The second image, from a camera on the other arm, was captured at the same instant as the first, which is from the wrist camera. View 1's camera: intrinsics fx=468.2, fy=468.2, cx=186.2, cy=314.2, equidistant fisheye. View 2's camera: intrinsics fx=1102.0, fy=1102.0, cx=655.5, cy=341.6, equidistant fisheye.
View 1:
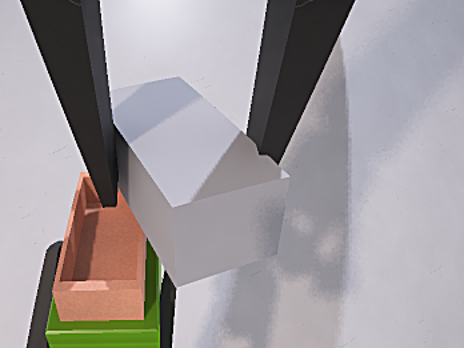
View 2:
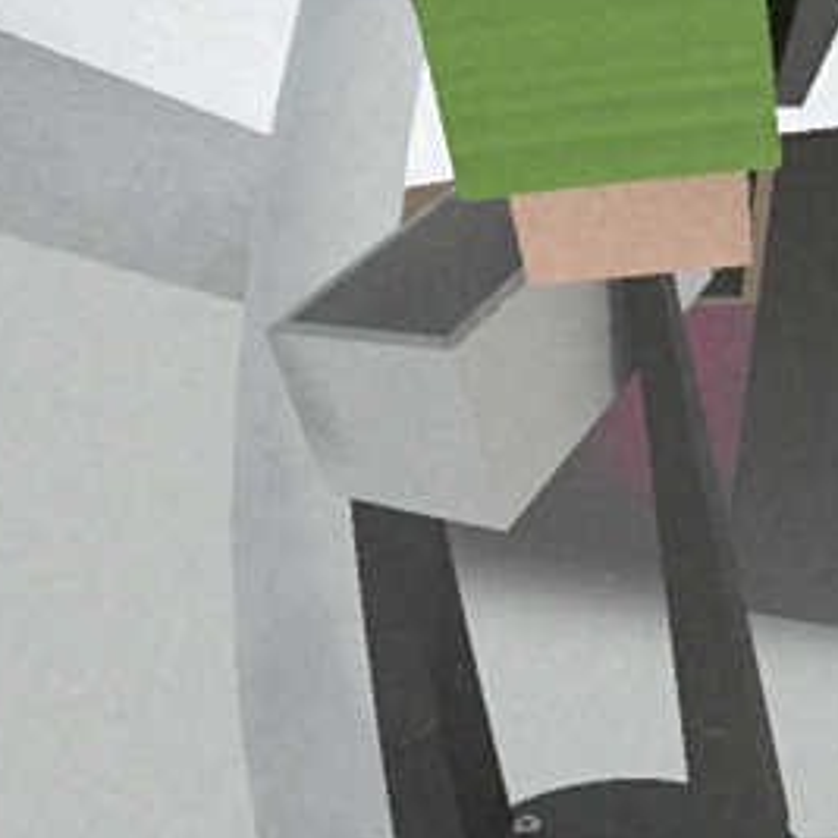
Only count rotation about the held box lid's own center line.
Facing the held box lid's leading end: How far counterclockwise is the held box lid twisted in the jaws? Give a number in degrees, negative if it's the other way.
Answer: -22
